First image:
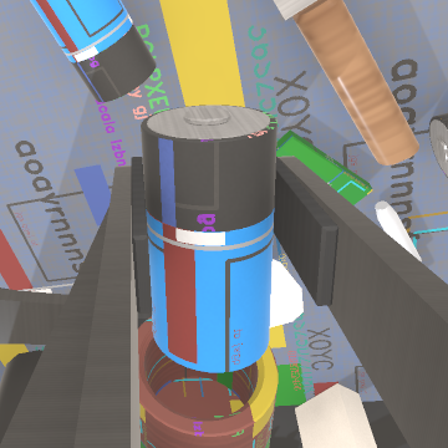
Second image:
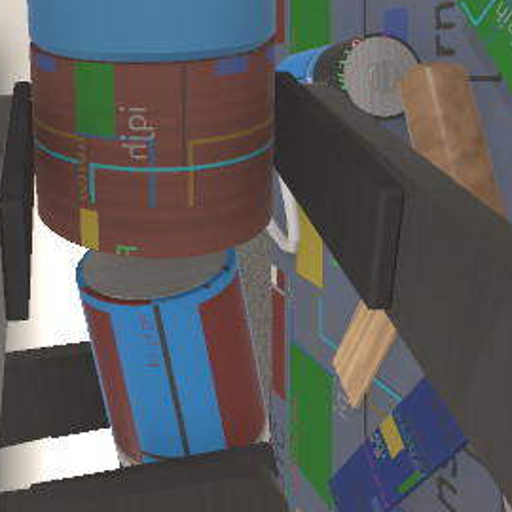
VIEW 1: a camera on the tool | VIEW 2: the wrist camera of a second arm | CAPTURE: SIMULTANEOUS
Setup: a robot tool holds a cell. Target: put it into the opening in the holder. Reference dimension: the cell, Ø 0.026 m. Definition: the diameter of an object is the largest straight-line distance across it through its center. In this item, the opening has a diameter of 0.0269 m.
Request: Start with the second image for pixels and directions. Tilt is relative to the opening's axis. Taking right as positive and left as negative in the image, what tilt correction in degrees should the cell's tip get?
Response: 10.1°
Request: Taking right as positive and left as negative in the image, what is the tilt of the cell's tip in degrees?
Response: -10.1°
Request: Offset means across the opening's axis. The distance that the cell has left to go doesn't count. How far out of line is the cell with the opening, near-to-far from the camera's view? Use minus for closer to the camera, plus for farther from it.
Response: +2 mm
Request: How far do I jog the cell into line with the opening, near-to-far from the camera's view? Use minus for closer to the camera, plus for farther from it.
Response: -2 mm
